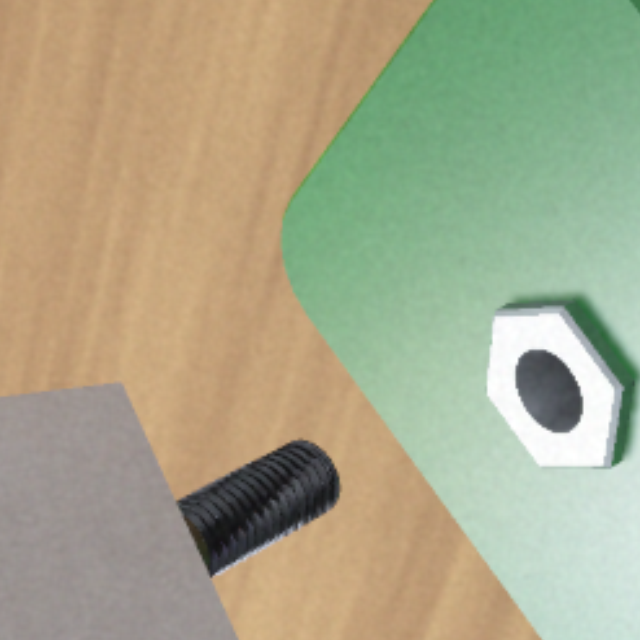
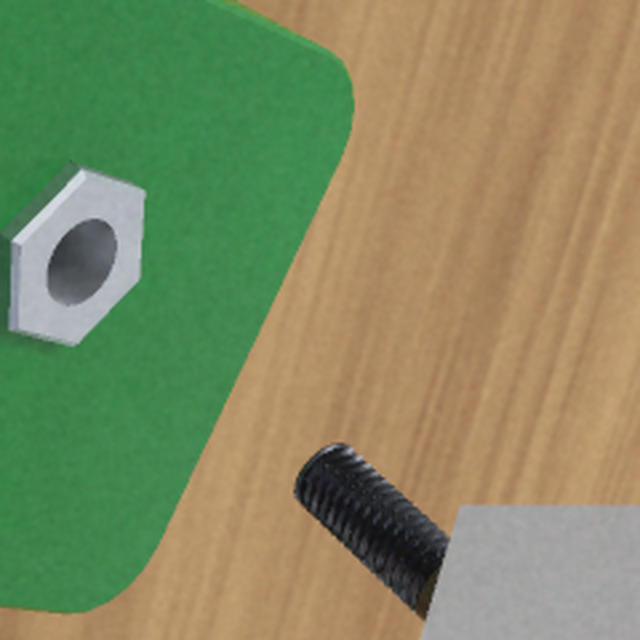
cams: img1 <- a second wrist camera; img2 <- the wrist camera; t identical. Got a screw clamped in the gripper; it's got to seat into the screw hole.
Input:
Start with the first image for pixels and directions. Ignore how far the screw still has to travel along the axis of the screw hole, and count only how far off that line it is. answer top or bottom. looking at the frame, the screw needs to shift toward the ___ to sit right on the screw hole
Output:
bottom

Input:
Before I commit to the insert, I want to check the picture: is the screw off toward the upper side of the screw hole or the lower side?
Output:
It's off toward the upper side in the picture.

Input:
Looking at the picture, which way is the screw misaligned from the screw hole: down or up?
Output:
Up

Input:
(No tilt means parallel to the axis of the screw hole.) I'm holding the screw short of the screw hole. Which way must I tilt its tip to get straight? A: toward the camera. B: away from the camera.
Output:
A

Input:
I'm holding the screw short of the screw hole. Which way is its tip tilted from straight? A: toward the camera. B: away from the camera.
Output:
B

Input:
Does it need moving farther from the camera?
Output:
Yes.

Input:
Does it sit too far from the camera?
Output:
No.
